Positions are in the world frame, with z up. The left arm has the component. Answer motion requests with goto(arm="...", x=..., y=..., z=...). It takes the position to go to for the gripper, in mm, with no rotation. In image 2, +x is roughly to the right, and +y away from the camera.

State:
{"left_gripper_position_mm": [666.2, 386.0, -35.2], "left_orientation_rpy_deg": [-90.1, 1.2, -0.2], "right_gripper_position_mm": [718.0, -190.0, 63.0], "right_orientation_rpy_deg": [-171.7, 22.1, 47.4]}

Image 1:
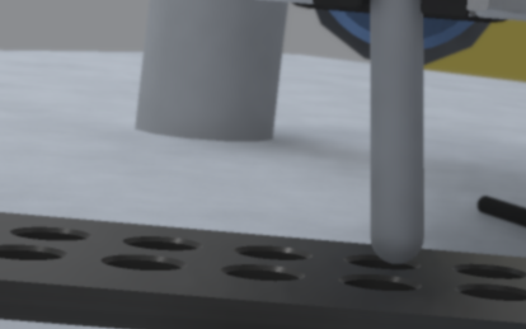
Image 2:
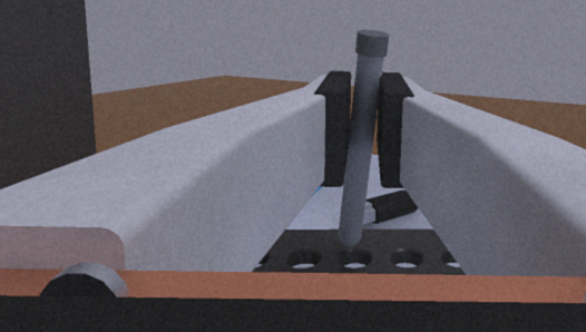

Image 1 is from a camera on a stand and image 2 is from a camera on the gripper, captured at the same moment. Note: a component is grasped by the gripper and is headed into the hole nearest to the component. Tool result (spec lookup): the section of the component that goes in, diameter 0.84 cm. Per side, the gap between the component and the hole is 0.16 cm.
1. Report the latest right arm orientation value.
[-171.7, 22.1, 47.4]
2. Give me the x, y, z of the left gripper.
[666.2, 386.0, -35.2]
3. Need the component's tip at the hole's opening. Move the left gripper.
goto(arm="left", x=668.5, y=383.2, z=-38.9)
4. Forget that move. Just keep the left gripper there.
goto(arm="left", x=666.2, y=386.0, z=-35.2)
